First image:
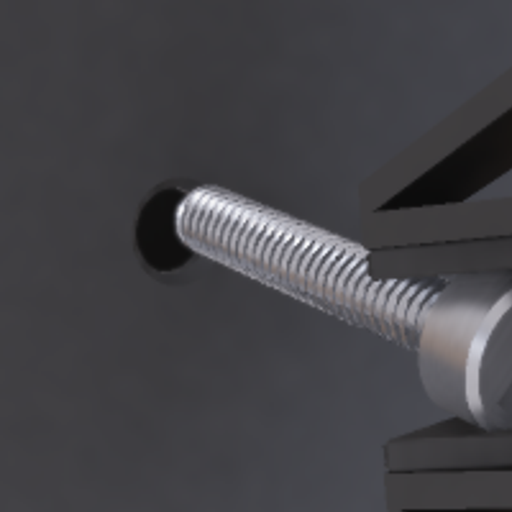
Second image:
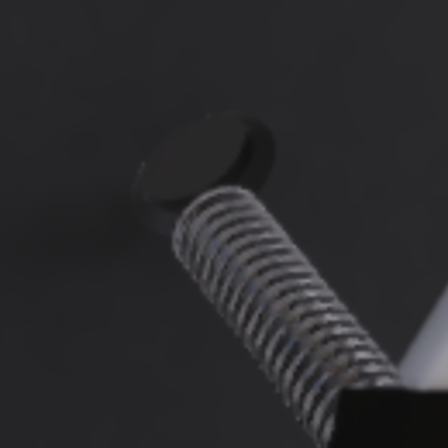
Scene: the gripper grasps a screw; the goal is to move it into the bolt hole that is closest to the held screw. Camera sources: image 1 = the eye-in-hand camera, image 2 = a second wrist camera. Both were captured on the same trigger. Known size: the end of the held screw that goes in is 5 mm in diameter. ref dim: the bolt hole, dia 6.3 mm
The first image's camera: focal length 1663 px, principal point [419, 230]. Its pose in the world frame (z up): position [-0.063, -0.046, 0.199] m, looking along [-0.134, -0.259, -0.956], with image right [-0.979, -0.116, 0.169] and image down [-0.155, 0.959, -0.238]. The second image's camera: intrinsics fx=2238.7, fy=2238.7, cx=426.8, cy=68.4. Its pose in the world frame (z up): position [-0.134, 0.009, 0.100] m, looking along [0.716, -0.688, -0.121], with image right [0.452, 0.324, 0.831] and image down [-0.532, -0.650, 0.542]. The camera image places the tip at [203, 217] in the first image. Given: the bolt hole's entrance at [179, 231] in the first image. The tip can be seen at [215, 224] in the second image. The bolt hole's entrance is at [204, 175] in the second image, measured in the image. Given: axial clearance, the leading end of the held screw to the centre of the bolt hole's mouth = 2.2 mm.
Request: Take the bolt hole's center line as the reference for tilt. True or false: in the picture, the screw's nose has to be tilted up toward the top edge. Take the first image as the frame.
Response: False
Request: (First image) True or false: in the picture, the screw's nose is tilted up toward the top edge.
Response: True
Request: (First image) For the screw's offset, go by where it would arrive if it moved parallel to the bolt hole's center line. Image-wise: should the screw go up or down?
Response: Down
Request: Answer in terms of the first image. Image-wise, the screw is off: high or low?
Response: High
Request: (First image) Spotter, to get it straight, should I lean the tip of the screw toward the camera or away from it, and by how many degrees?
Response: Away from the camera, 2°
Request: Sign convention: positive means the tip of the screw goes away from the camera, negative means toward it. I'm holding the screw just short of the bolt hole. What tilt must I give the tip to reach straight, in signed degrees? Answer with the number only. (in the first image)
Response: 2
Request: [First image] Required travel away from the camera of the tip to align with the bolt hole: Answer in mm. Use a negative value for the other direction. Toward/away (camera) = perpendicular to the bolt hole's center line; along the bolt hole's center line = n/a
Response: -0.4
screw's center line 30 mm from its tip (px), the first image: [479, 337]
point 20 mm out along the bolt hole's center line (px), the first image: [348, 257]
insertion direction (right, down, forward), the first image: [-0.65, -0.08, 0.76]
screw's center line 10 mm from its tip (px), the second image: [304, 339]
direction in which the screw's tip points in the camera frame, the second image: [-0.48, -0.48, 0.73]
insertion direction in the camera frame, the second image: [-0.49, -0.60, 0.63]
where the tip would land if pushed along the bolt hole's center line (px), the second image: [196, 196]
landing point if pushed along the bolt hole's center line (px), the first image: [186, 214]
